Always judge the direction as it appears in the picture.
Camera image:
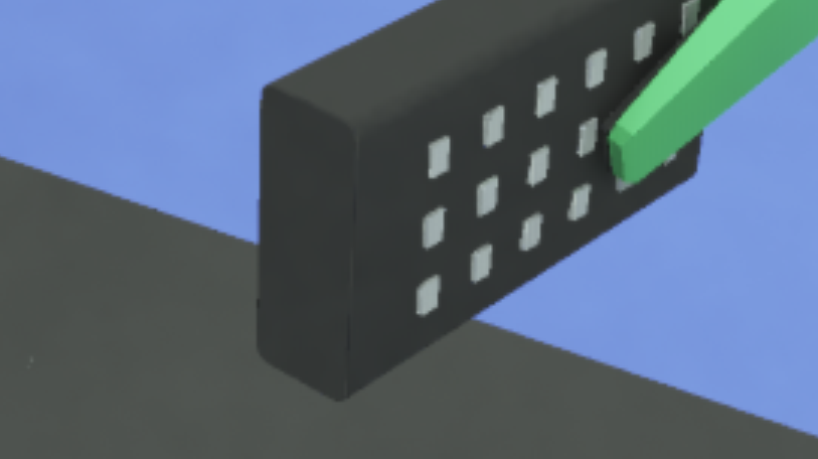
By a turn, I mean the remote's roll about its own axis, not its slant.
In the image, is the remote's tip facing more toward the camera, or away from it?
toward

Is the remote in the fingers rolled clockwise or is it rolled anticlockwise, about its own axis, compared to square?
anticlockwise

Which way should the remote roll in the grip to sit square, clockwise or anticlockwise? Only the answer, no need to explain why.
clockwise
